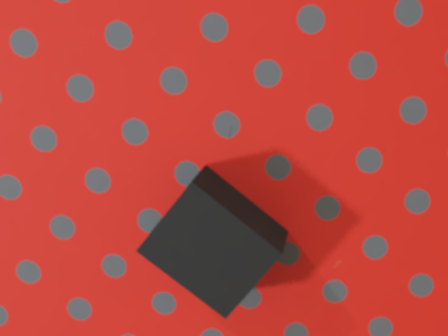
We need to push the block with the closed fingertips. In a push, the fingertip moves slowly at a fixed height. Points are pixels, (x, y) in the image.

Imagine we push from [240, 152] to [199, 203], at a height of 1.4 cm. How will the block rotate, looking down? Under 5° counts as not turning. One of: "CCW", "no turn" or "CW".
CCW
